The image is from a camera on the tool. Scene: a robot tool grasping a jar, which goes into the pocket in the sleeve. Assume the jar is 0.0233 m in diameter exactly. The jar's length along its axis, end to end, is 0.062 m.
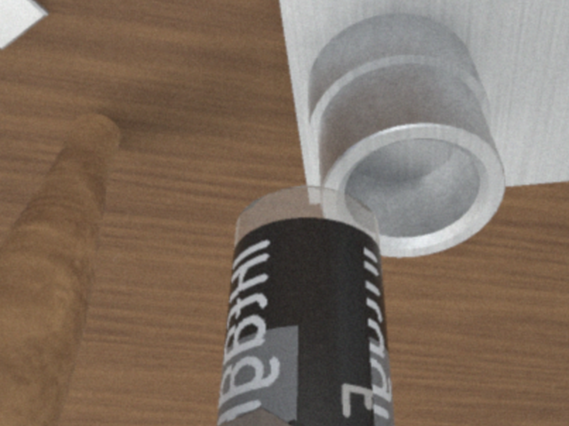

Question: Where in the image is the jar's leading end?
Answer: (307, 221)
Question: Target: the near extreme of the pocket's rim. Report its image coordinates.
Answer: (410, 146)
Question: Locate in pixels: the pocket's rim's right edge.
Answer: (481, 190)
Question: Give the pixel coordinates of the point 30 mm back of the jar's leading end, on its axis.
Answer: (306, 403)
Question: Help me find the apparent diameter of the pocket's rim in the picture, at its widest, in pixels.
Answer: 138 px
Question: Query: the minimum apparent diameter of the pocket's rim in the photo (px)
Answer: 96 px
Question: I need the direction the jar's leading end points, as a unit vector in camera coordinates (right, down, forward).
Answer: [-0.03, -0.77, 0.63]
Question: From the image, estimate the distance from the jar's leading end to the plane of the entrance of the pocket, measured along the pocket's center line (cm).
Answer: 1.68 cm
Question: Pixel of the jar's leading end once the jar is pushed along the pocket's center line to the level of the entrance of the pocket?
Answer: (306, 156)
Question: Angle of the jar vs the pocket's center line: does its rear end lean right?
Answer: no
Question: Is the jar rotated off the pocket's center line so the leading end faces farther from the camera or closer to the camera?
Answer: closer
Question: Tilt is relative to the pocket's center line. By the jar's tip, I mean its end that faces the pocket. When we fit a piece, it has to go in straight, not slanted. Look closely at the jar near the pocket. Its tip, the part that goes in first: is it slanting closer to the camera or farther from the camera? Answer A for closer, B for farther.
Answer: A
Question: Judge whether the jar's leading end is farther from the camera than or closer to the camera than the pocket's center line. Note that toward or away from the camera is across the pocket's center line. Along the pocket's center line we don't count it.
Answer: closer
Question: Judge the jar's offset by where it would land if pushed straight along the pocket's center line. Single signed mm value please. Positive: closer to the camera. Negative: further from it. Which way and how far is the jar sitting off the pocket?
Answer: 14.5
